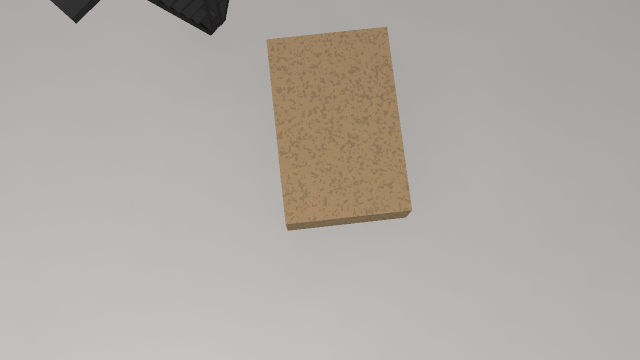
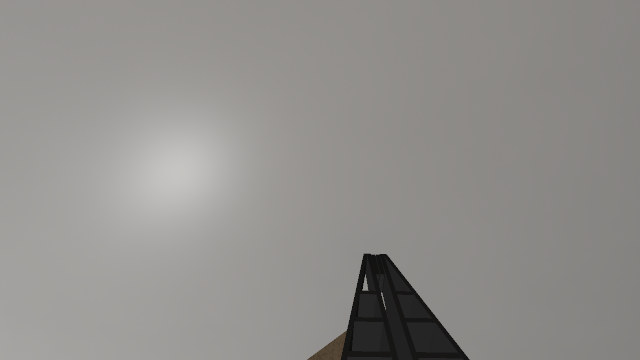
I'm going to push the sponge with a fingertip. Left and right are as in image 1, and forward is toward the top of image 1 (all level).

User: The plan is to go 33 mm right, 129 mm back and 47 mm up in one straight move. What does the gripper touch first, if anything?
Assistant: Nothing
